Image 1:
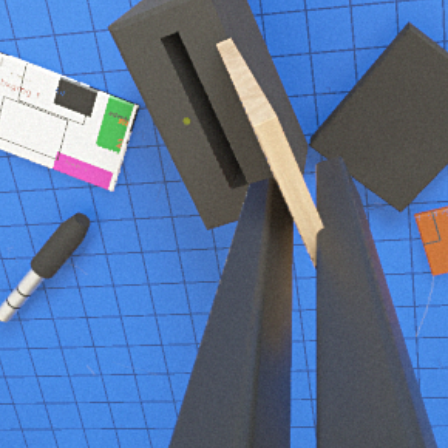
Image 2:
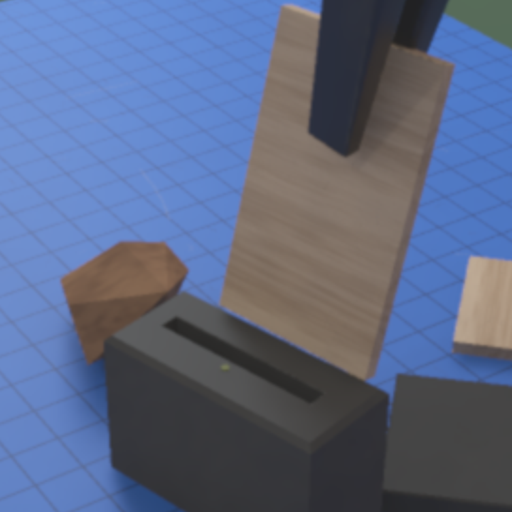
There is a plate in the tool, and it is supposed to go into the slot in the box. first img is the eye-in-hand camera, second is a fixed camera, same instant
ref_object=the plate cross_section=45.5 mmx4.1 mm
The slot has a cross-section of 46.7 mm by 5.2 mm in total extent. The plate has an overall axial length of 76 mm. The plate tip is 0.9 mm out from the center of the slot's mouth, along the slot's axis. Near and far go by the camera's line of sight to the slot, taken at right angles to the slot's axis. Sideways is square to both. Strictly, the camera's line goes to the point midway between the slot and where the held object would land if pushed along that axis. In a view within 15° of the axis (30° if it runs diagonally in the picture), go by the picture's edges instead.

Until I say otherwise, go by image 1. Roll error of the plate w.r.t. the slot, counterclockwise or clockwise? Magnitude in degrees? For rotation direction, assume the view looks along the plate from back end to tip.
0°
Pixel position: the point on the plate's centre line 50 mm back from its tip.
(289, 184)
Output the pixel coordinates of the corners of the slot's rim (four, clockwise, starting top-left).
(160, 39), (177, 31), (248, 184), (231, 189)
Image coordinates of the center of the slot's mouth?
(205, 114)
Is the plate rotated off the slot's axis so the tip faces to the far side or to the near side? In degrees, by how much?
far side, 11°
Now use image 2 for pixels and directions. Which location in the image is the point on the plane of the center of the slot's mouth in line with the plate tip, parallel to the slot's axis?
(294, 343)
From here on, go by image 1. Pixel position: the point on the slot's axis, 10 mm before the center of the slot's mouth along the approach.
(198, 127)
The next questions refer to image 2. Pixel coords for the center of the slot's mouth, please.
(240, 358)
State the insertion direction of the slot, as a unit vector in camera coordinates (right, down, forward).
[0.02, 0.81, 0.58]
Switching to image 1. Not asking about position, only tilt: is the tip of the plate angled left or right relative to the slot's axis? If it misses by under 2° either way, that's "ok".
left
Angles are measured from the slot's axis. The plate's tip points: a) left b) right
a
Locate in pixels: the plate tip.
(256, 118)
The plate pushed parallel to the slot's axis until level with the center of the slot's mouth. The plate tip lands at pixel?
(257, 117)
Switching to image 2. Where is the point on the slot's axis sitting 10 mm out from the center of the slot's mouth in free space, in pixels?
(241, 323)
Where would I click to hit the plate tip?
(294, 340)
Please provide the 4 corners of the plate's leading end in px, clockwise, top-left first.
(218, 305), (229, 302), (374, 377), (364, 381)
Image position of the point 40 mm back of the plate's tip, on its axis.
(330, 185)
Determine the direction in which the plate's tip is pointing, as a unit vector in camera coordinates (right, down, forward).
[-0.18, 0.90, 0.41]
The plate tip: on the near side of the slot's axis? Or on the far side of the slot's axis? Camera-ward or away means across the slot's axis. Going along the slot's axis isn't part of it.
far side
